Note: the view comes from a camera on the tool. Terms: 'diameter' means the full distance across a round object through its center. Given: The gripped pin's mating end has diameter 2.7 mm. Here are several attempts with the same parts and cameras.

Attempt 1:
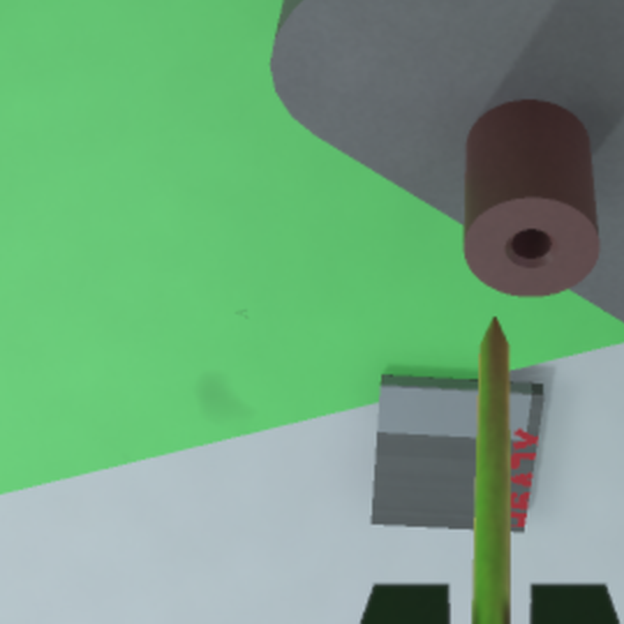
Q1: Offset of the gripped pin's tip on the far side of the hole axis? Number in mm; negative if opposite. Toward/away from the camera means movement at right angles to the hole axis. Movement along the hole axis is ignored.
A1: -1.9

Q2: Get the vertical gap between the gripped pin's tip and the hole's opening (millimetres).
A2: 10.1 mm

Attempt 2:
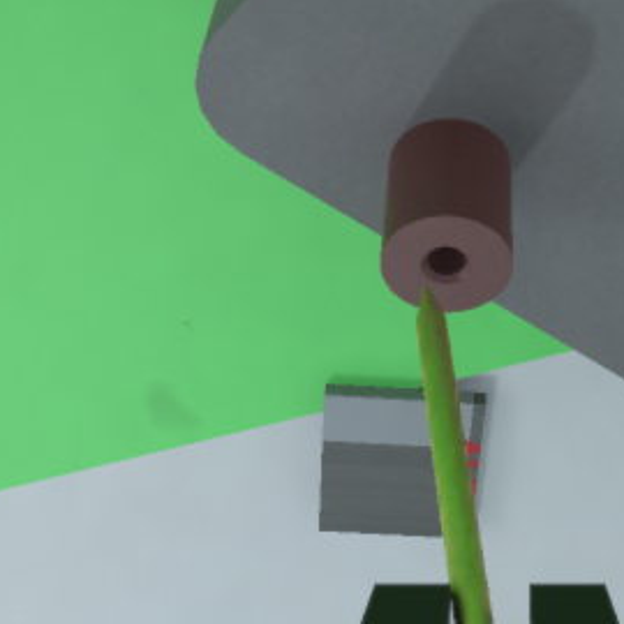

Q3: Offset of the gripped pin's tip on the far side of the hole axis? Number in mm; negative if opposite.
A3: -9.8

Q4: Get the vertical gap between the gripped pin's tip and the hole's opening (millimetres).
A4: 11.8 mm
